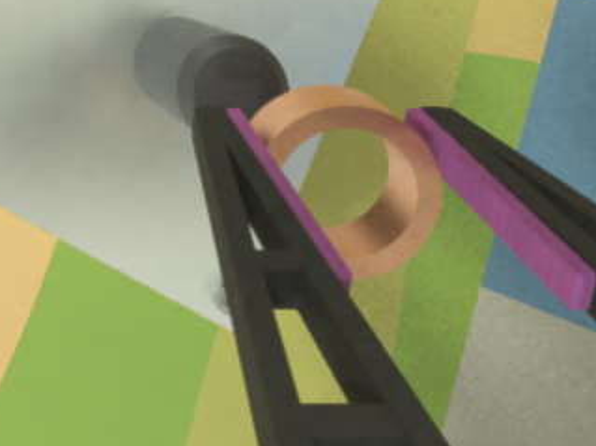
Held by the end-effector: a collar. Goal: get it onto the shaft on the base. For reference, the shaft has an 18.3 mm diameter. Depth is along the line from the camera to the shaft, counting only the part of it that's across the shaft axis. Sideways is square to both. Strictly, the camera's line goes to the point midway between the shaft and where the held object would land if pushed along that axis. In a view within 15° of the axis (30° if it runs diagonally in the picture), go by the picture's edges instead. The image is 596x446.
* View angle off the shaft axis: 23.9°
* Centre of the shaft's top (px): [238, 94]
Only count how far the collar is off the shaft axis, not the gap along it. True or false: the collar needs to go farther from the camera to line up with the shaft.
False
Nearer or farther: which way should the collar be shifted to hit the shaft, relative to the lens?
Nearer
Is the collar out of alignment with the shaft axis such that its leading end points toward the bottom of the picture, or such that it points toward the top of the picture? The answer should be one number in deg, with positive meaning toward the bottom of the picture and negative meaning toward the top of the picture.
-12.7
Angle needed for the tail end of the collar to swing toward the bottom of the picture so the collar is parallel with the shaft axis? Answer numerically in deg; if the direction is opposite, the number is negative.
-12.7
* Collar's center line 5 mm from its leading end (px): [339, 185]
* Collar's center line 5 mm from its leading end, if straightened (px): [341, 177]
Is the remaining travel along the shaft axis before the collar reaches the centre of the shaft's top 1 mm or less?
No
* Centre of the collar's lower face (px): [322, 166]
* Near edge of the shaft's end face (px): [197, 72]
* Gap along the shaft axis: 9.2 mm
